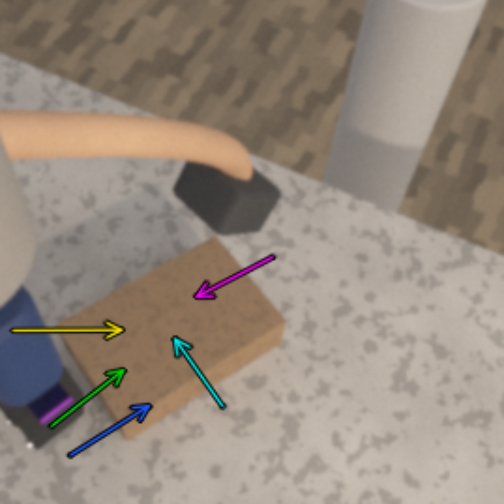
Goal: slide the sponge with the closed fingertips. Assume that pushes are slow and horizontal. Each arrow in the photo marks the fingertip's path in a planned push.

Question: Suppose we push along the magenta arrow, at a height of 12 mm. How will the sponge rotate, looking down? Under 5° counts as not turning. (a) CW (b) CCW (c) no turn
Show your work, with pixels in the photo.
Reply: The push goes from [272, 257] to [196, 296].
In the photo, it goes mostly left.
The center of mass is at [172, 334].
The push's line passes above the center of mass.
Pushing left, above the center of mass, turns it counterclockwise.
Answer: b
